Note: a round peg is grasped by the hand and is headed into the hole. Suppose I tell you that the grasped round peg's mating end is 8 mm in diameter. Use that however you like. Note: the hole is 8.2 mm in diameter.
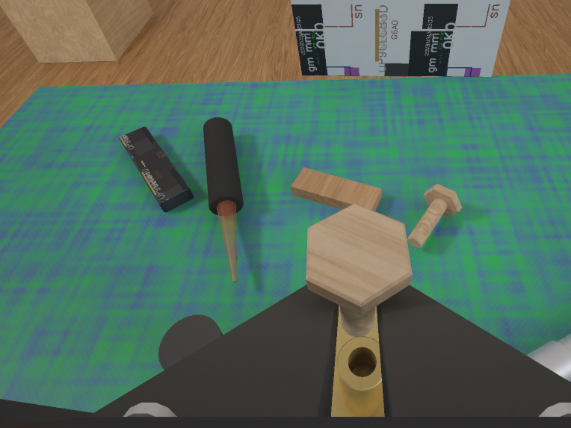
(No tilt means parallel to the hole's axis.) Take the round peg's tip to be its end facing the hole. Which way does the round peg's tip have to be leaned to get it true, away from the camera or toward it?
Toward
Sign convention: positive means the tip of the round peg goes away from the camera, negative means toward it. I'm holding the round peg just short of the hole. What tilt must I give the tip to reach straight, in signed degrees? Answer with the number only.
-2
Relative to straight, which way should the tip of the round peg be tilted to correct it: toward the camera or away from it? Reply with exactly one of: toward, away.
toward
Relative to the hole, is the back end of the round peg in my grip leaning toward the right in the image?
Yes
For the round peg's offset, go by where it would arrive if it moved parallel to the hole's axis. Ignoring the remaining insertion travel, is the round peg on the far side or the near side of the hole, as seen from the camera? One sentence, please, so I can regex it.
It is on the far side.
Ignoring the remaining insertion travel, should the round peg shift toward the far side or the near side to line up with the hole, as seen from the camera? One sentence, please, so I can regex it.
It should shift toward the near side.
